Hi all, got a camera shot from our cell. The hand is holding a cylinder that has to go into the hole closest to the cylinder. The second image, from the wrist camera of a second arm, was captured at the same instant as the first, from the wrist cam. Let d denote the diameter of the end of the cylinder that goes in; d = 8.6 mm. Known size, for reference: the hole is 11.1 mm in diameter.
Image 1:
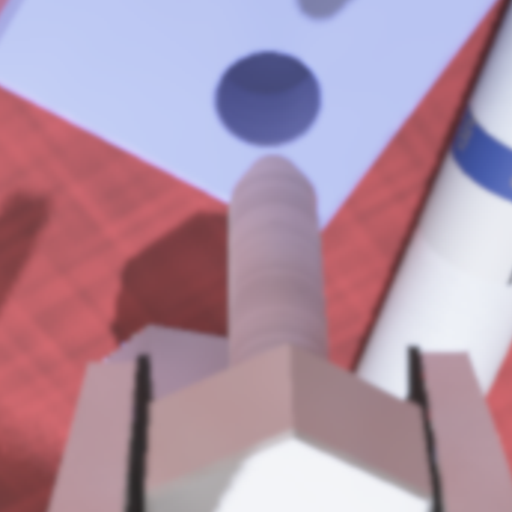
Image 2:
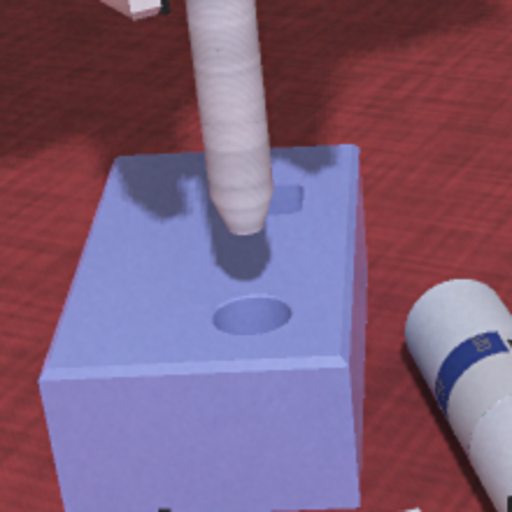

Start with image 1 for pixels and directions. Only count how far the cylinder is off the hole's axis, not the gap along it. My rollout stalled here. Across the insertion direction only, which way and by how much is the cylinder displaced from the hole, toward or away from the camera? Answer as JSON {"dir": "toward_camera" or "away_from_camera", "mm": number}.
{"dir": "away_from_camera", "mm": 1.0}
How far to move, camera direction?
1.0 mm toward the camera.
